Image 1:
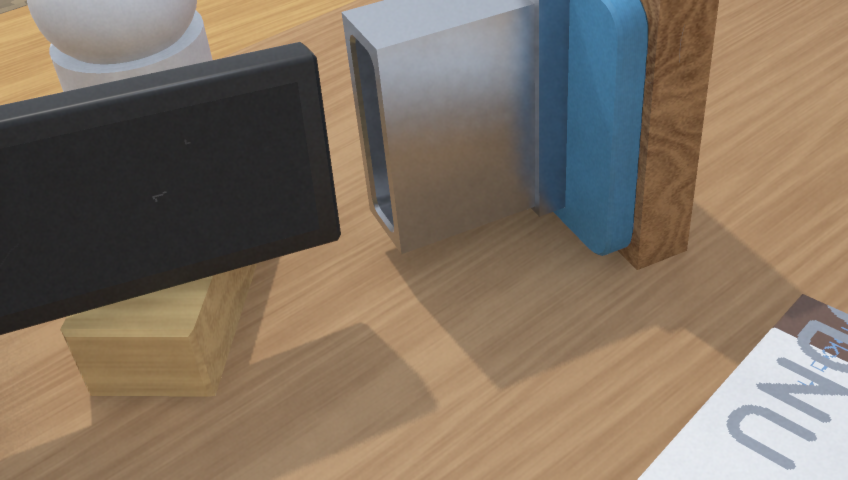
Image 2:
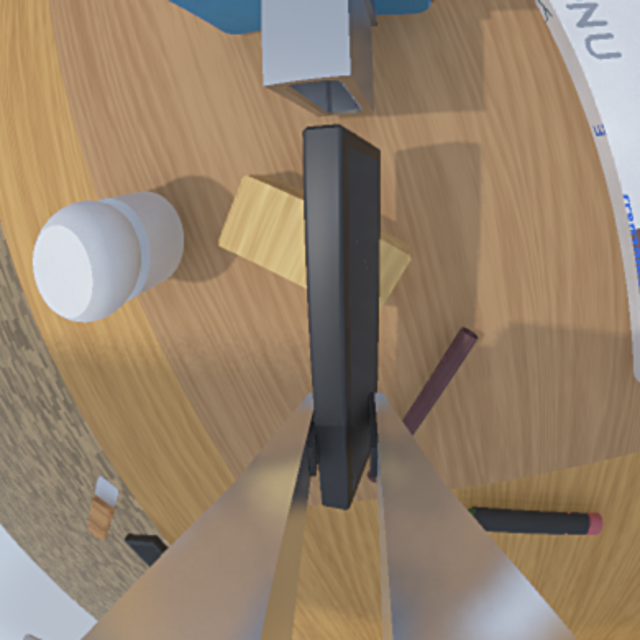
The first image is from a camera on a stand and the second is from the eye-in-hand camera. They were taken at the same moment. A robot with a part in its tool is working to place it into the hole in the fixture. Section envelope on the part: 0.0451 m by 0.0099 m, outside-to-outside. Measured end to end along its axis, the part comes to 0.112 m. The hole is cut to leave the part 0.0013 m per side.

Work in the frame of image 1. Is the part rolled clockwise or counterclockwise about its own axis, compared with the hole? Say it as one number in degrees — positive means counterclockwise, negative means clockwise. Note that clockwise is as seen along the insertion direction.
6.5
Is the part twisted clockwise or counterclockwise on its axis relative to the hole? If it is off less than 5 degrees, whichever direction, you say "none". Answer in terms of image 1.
Counterclockwise
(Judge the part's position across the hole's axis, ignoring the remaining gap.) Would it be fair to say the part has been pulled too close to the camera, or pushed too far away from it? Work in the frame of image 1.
pulled
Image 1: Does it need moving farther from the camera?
Yes.
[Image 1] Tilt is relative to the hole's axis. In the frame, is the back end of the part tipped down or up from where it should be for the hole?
up
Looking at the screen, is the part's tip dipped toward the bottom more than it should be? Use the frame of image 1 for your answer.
Yes
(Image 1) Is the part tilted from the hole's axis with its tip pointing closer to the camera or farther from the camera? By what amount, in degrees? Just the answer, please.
Farther, 0.7 degrees
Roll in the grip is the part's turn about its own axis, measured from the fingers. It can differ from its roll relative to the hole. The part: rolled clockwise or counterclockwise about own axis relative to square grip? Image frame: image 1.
Counterclockwise
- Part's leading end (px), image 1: [324, 144]
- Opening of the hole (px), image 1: [372, 138]
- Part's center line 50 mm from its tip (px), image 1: [90, 202]
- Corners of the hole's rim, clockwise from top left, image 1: [350, 35], [371, 58], [393, 233], [373, 206]
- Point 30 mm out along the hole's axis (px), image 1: [248, 178]
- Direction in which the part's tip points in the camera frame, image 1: [0.92, -0.26, 0.30]
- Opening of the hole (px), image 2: [330, 100]
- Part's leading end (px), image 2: [348, 138]
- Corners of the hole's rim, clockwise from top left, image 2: [284, 86], [336, 80], [361, 112], [326, 114]
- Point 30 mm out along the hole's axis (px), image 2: [334, 195]
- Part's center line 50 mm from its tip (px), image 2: [349, 307]
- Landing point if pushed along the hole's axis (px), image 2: [346, 94]
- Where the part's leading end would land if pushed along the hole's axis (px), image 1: [379, 126]
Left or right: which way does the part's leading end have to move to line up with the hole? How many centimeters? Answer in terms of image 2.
Left, 0.47 cm
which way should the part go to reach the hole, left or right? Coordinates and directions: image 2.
left
